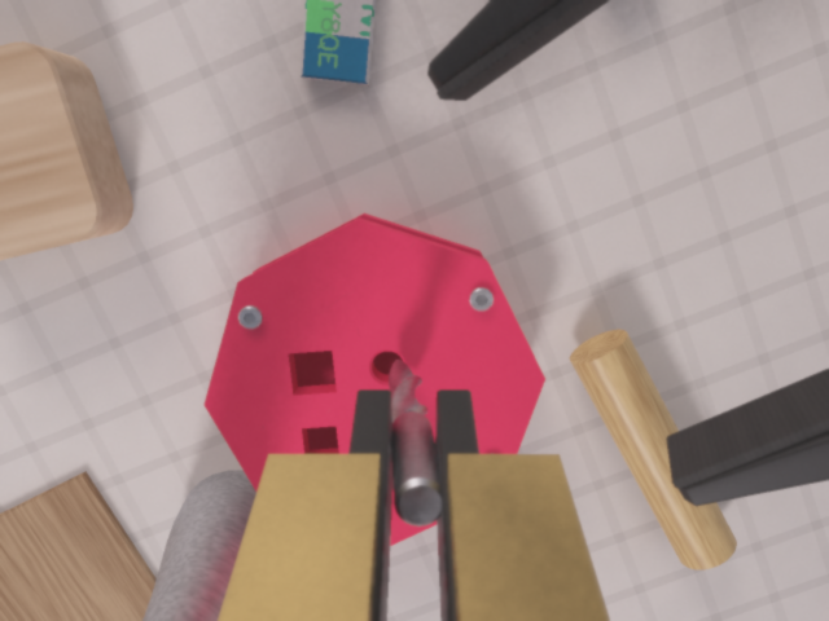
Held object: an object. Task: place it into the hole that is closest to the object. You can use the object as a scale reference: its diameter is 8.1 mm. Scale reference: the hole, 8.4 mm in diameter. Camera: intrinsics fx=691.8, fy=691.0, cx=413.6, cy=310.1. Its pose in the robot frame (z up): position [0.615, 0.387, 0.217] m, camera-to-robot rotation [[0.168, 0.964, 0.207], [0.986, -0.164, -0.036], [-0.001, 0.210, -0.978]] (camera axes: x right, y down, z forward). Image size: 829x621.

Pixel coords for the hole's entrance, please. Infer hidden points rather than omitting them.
[387, 367]
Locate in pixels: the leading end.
[404, 373]
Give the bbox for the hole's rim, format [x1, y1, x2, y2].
[371, 351, 404, 382]
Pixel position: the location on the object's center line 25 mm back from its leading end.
[408, 407]
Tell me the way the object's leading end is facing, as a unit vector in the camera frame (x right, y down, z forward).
[-0.05, -0.21, 0.98]
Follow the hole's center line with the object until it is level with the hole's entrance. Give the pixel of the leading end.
[404, 369]
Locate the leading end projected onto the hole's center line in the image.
[387, 371]
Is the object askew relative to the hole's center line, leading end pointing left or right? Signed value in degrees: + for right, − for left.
-3
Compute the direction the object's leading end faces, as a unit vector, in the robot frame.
[-0.01, -0.05, -1.00]
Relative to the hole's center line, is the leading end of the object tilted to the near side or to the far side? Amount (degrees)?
0 deg
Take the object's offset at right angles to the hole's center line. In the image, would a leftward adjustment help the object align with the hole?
Yes
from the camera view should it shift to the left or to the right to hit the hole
to the left
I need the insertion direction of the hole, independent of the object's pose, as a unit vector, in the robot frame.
[0.00, 0.00, -1.00]
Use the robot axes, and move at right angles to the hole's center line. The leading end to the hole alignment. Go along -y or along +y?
-y
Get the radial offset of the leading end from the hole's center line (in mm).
4
